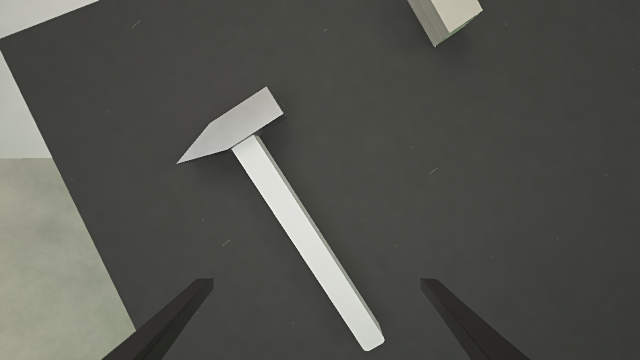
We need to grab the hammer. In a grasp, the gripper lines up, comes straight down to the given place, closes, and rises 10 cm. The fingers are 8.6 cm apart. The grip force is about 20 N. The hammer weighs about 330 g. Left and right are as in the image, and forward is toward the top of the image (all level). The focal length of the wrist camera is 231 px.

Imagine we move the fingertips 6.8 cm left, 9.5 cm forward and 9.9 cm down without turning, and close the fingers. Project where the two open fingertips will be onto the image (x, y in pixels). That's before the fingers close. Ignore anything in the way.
(176, 100) and (285, 101)

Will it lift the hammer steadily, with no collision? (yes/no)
no

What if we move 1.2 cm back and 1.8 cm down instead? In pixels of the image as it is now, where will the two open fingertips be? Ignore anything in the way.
(231, 284) and (403, 284)

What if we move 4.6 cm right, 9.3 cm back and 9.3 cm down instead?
(321, 324) and (420, 324)
